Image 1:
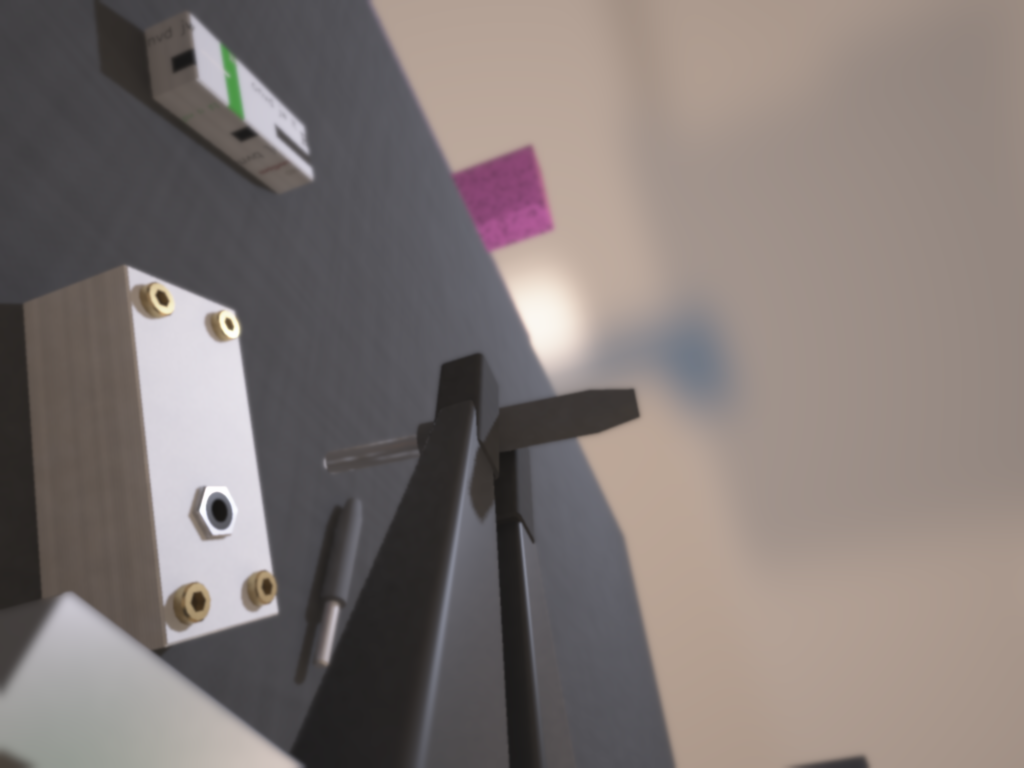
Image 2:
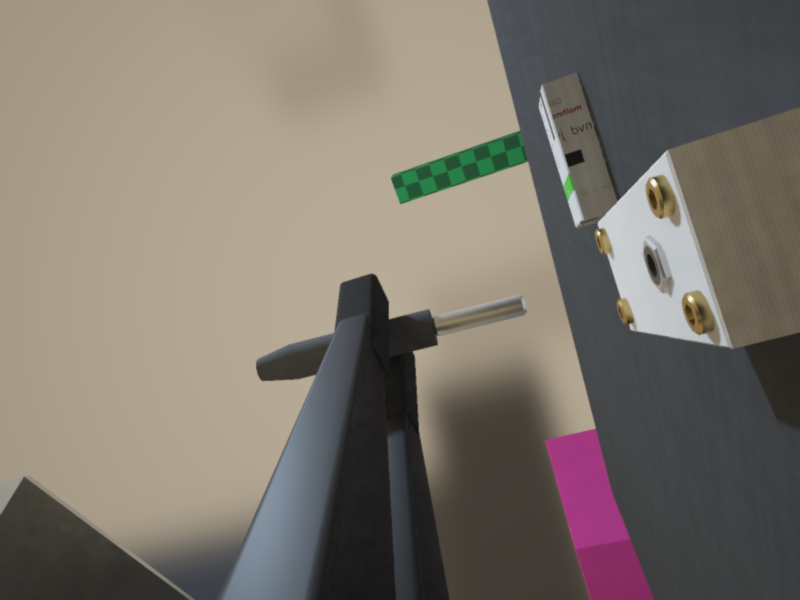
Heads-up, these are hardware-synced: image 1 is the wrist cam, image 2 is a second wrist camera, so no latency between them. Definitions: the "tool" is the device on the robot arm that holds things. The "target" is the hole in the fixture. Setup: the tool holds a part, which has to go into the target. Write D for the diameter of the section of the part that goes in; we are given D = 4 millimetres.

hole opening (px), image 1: (219, 510)
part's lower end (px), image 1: (328, 463)
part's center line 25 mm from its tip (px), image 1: (464, 436)
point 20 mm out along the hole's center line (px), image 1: (316, 483)
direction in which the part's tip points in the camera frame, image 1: [-0.96, 0.20, 0.18]
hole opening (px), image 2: (652, 265)
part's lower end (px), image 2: (524, 304)
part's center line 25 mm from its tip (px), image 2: (398, 335)
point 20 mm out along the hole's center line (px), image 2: (540, 297)
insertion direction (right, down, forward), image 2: [0.94, -0.28, -0.20]
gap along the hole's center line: 23.0 mm
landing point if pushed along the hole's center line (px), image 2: (649, 269)
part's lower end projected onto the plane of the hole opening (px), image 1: (215, 495)

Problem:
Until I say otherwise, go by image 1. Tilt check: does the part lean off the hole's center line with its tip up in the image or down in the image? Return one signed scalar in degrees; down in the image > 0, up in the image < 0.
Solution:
-5

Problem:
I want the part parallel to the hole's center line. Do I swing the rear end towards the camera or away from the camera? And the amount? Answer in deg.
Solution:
1° towards
